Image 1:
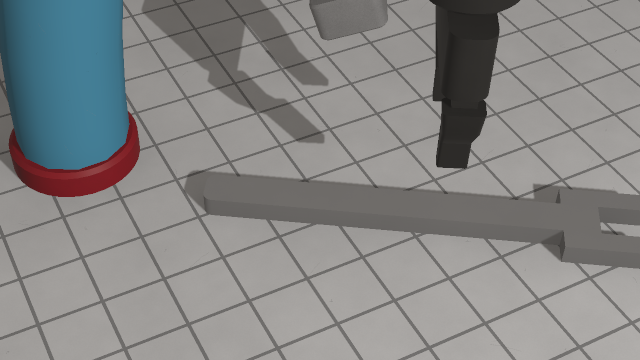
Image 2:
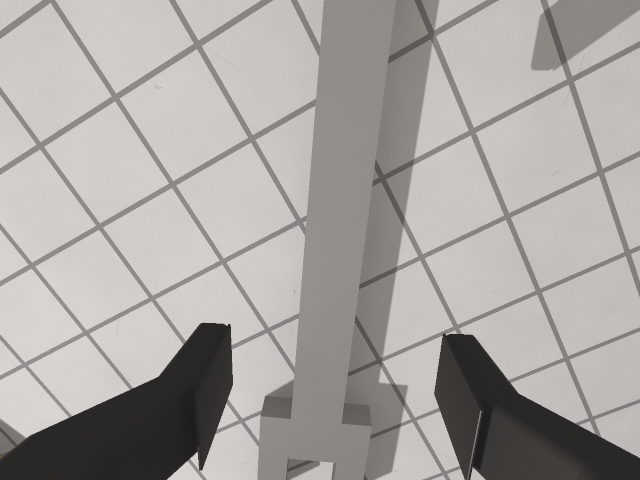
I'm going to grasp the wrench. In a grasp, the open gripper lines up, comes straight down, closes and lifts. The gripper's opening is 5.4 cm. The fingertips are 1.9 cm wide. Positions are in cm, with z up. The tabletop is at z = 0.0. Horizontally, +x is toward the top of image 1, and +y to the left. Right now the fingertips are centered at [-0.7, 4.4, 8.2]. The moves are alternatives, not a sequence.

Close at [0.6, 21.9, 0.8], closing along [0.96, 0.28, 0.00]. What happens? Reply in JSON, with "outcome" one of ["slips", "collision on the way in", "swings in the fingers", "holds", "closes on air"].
{"outcome": "closes on air"}

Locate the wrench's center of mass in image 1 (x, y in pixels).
[443, 214]

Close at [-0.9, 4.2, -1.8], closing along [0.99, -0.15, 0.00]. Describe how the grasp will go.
A finger hits the table on the way in.

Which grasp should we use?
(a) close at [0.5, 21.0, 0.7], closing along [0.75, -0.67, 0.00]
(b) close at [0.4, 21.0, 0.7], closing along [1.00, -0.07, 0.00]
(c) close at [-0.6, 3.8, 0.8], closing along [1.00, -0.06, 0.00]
(c)

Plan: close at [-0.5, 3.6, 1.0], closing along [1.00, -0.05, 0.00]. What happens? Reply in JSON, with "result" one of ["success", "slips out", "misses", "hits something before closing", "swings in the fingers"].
{"result": "success"}

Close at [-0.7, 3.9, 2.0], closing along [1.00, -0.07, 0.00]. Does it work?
No

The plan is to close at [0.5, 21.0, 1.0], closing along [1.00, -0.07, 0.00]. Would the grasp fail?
Yes.

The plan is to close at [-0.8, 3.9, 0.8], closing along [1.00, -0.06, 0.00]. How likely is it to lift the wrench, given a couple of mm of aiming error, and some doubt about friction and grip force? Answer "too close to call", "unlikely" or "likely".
likely
